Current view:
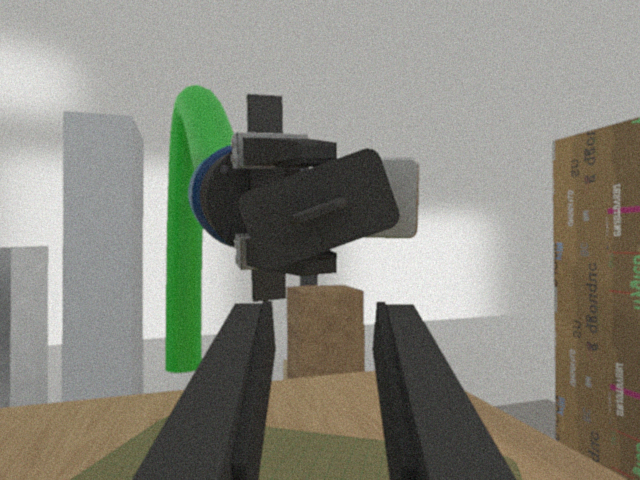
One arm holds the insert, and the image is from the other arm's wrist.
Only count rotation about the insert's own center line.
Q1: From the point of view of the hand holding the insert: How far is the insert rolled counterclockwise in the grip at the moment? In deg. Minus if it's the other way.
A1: -19
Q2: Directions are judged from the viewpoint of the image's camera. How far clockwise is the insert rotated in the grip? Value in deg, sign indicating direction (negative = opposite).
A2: -19
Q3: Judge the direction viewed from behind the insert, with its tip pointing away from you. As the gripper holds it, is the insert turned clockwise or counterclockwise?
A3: Clockwise
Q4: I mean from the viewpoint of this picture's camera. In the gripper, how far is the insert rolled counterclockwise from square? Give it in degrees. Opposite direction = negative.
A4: 19
